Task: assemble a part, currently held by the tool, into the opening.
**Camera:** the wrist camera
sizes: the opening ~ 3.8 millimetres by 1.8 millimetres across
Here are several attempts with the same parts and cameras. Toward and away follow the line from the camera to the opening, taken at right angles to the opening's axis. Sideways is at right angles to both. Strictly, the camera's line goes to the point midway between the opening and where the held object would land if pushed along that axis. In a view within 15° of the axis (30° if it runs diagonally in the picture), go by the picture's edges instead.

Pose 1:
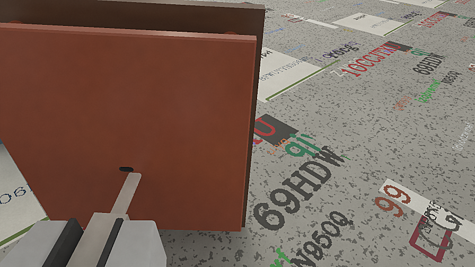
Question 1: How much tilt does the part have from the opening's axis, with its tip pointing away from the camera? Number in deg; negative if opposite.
-3
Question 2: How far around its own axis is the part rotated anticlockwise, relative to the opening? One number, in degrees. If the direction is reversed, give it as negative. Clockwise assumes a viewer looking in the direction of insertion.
0
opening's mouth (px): (126, 169)
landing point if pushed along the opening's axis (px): (135, 173)
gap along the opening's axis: 0 mm

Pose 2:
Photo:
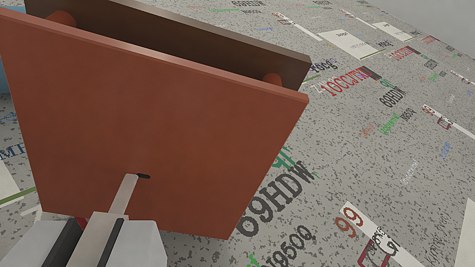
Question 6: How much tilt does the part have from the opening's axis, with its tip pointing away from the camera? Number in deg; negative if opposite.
3
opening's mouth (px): (143, 176)
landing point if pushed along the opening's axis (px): (132, 175)
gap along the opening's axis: 0 mm

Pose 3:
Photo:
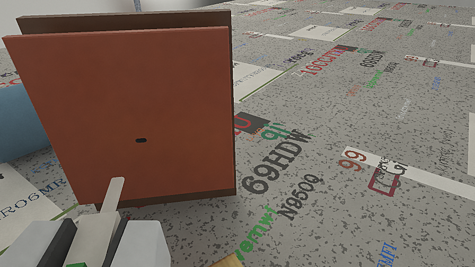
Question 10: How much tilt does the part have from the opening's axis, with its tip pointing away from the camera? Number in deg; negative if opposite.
-1
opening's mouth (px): (141, 140)
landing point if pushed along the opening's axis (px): (133, 134)
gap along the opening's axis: 23 mm

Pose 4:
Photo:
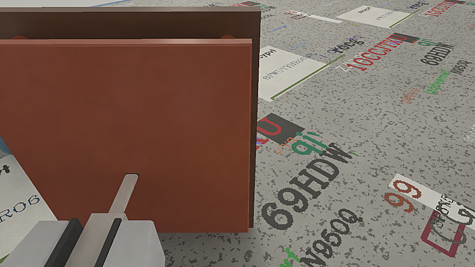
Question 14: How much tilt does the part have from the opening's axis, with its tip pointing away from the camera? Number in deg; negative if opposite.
0
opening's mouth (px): (132, 175)
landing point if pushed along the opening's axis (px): (132, 175)
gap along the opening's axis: 0 mm

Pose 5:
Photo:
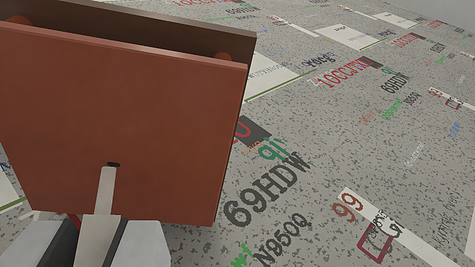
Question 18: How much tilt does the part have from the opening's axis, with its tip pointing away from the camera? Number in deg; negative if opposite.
-4
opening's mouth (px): (113, 164)
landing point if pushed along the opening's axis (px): (116, 152)
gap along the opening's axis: 6 mm

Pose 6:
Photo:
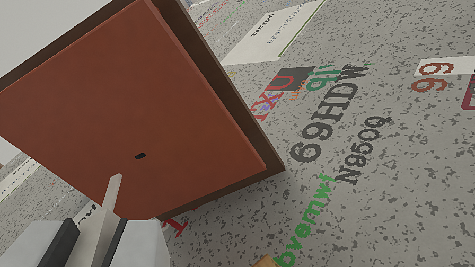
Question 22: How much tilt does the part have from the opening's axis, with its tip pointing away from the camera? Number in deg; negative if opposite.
3
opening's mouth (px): (140, 156)
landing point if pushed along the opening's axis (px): (129, 144)
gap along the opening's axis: 14 mm

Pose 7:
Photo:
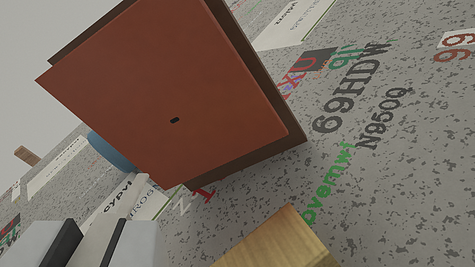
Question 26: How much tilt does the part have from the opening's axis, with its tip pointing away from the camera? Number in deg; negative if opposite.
-4
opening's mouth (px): (174, 120)
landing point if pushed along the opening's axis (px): (166, 114)
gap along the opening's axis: 30 mm

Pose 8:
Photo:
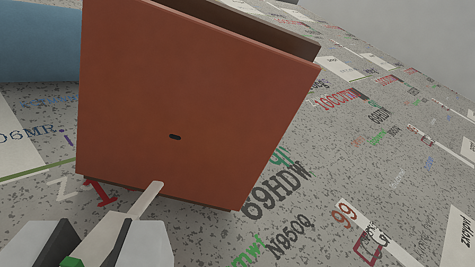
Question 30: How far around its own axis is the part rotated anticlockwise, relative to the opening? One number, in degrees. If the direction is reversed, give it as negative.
24
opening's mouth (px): (174, 137)
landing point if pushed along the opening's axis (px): (170, 145)
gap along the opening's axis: 16 mm
